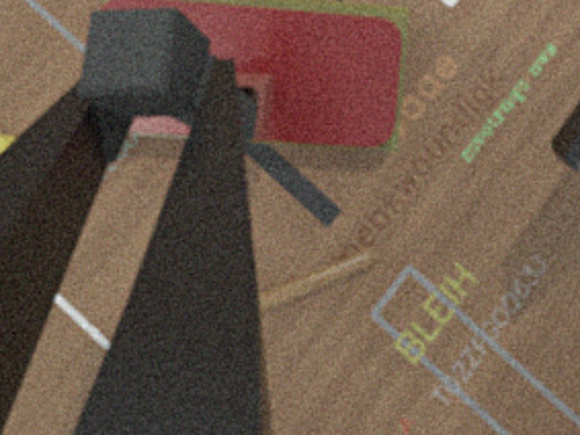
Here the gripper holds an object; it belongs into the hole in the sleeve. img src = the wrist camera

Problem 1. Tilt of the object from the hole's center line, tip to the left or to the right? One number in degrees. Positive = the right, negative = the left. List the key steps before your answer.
Tip at [236, 122]
50 mm back along its center line: [174, 81]
If it were straight, that would be at [200, 157]
The difference has a component of 31.3 px to the left
At about 5.08 px/mm, that's 31.3 / 5.08 = 6.2 mm
Its back end leans asin(6.2 / 50) = 7° that way, so its tip points to the right
=> 7
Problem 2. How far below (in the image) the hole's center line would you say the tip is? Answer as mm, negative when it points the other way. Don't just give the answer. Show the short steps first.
Tip at [236, 122], hole at [236, 107]
Gap along the axis ≈ 5.3 mm
Pushed straight in, it lands at [239, 119]
Its miss has a component of 11.9 px toward the bottom of the picture
Scale that way ≈ 3.67 px/mm
Offset = 11.9 / 3.67 = 3.2 mm
=> 3.2
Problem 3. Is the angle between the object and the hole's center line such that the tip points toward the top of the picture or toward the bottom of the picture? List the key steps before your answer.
Tip at [236, 122]
50 mm back along its center line: [174, 81]
If it were straight, that would be at [200, 157]
The difference has a component of 74.9 px toward the top of the picture
At about 5.08 px/mm, that's 74.9 / 5.08 = 14.7 mm
Its back end leans asin(14.7 / 50) = 17° that way, so its tip points toward the bottom of the picture
=> Down
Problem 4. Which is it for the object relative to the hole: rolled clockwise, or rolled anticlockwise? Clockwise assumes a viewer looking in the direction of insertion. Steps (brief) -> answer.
Across its tip, its midline runs from [235, 140] to [237, 104]
Matched to the hole, that would run from [233, 140] to [239, 104]
So it's rolled about 6° anticlockwise
=> Anticlockwise
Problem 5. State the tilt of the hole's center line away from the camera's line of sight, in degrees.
10
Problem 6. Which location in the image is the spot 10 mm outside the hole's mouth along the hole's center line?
[230, 112]
